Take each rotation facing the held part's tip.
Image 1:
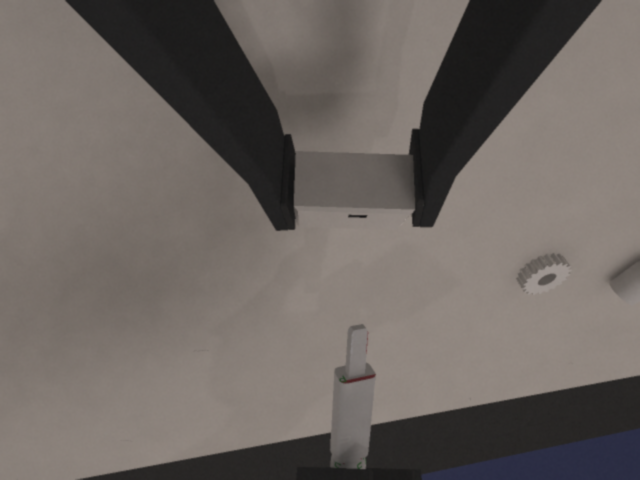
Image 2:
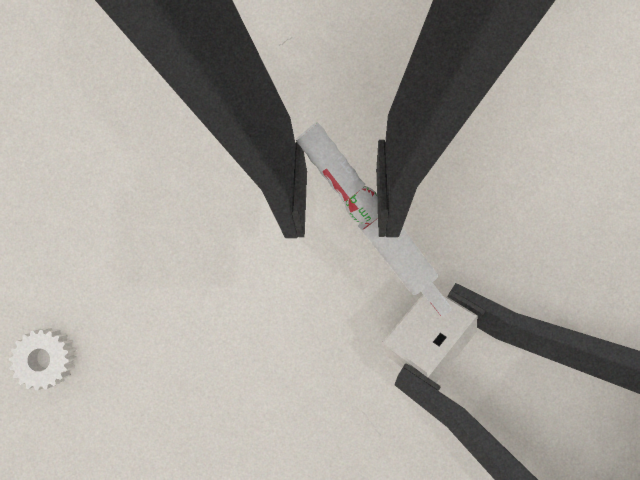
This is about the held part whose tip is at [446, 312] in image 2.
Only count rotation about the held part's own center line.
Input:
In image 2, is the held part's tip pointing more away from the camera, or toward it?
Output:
away
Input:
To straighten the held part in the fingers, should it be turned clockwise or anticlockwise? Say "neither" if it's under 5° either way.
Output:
anticlockwise
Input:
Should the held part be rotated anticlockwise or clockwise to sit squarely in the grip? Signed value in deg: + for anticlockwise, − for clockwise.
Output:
+18
